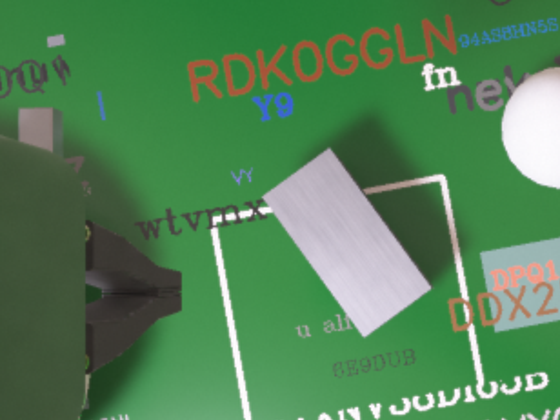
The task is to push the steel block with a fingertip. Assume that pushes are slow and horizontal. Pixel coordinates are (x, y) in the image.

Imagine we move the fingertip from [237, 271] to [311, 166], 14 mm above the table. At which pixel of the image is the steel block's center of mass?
[351, 243]

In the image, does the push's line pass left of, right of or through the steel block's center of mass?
Left of it

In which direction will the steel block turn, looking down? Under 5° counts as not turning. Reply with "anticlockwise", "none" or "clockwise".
clockwise
